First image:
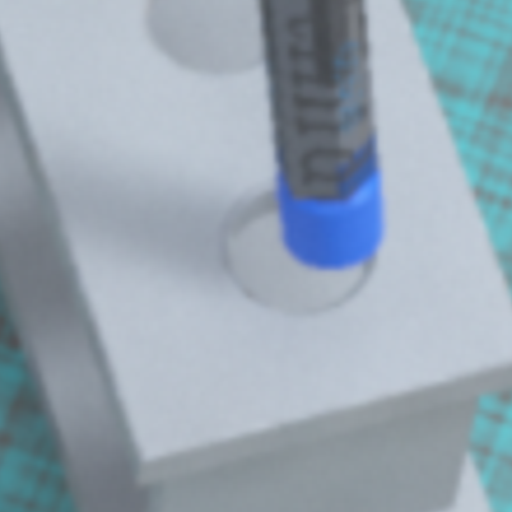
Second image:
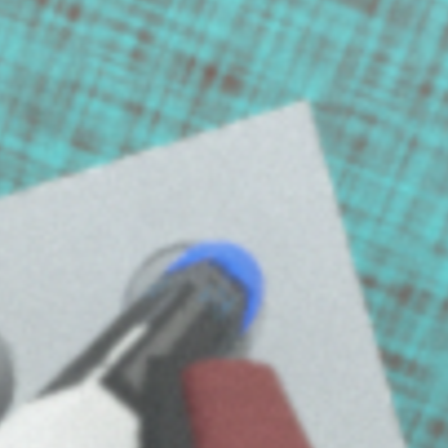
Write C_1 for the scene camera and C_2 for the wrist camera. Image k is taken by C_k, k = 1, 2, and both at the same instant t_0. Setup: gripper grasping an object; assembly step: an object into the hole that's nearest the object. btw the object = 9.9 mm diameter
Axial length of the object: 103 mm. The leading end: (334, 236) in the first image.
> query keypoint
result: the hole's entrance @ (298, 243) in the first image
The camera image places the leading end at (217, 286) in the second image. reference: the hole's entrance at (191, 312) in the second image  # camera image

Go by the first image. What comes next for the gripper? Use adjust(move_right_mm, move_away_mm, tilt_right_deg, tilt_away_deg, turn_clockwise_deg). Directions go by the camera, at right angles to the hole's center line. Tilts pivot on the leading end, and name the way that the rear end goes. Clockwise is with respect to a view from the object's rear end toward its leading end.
adjust(-3.2, 1.8, 10, -10, 0)
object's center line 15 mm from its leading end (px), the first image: (324, 133)
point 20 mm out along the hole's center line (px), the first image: (314, 141)
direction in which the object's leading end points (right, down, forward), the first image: [0.13, 0.52, 0.84]
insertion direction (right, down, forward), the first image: [-0.01, 0.34, 0.94]
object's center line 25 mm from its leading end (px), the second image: (180, 331)
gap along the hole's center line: 0.0057 m
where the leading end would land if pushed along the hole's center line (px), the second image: (213, 285)
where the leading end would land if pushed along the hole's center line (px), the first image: (329, 265)
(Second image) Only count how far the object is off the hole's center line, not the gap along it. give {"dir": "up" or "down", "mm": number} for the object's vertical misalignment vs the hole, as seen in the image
{"dir": "up", "mm": 2.9}
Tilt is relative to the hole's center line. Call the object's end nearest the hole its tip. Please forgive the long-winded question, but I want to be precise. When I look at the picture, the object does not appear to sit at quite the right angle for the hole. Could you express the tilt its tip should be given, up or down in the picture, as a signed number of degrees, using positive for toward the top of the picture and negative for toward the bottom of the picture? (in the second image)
-7.9°
